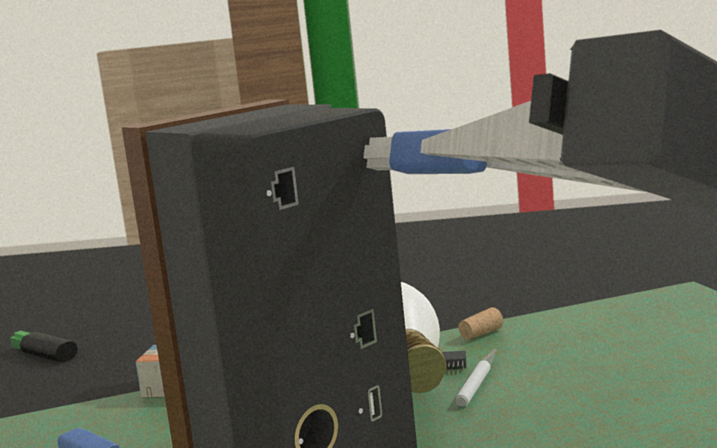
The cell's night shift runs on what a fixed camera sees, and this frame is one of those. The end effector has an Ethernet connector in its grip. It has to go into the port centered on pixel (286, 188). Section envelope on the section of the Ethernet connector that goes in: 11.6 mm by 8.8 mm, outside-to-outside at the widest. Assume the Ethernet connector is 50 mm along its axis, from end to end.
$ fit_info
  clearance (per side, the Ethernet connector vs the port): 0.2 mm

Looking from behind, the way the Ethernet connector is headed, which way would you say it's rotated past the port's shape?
Clockwise.

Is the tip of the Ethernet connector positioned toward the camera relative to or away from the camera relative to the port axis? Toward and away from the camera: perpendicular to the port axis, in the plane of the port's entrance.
Away

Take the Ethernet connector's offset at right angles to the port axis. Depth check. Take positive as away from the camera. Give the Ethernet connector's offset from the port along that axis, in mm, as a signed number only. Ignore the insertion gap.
+40.5

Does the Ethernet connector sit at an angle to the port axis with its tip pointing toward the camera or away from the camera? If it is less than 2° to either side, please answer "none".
none

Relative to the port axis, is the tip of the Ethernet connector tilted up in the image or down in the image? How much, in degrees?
4° down

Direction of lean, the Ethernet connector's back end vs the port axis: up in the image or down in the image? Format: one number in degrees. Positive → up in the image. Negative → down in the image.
4
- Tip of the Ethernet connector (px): [373, 154]
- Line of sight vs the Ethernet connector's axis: 46°
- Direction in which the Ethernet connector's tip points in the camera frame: [-0.70, -0.03, 0.71]
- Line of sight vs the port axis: 40°
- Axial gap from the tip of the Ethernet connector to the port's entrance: 2.6 mm
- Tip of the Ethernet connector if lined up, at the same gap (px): [291, 188]
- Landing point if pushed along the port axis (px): [369, 153]
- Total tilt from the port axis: 4°
